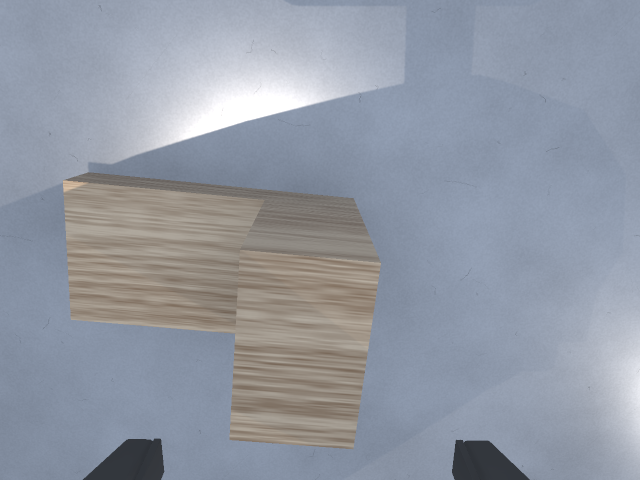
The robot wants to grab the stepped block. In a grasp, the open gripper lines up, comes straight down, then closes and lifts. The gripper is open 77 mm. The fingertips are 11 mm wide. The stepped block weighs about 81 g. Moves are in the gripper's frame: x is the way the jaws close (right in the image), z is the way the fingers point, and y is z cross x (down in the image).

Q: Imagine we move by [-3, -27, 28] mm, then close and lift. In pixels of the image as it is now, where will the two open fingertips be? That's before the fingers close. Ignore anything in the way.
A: [173, 313] and [425, 315]

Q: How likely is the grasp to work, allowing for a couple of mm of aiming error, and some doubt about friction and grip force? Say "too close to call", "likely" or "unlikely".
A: likely
